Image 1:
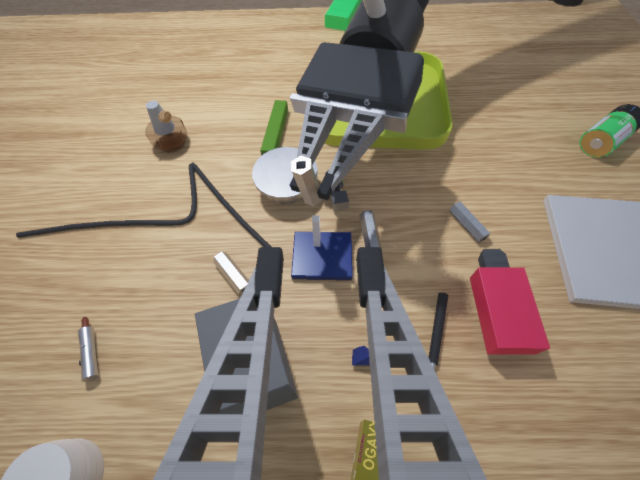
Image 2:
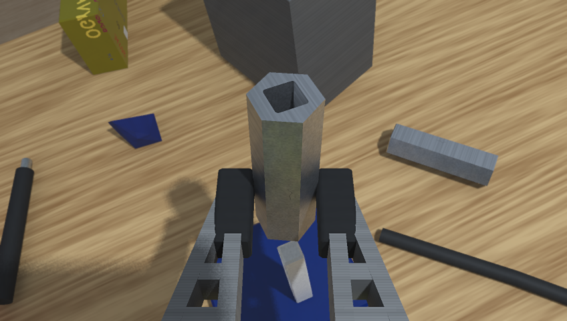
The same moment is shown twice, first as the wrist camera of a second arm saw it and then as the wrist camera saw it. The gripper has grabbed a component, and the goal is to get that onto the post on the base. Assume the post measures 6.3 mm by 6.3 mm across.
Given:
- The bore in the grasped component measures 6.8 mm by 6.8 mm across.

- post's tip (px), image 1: (315, 218)
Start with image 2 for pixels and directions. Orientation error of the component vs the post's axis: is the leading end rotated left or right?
left
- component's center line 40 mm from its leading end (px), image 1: (301, 166)
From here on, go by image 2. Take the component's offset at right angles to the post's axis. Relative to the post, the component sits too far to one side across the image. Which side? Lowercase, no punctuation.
right
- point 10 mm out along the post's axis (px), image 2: (286, 238)
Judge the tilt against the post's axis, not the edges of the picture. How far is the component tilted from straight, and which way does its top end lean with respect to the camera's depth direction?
7 degrees, top end away from the camera
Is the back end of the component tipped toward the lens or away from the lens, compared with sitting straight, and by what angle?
Away from the lens, 7°
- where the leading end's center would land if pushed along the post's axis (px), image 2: (294, 253)
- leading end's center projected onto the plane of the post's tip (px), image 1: (314, 216)
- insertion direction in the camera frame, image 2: [0.11, 0.50, 0.86]
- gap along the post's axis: 2.53 cm
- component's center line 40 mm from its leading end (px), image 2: (285, 104)
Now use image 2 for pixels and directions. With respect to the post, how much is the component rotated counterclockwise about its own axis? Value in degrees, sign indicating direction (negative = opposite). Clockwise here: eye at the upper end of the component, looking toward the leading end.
3
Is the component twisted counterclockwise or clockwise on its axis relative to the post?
counterclockwise
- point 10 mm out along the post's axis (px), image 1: (315, 211)
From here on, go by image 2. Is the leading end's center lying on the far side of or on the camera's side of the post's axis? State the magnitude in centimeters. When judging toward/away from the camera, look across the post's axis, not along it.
camera's side, 0.09 cm
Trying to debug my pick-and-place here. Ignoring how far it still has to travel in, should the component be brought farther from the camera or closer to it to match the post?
Farther
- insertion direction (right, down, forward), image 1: [0.02, 0.50, 0.86]
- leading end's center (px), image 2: (285, 218)
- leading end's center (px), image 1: (313, 198)
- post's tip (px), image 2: (290, 251)
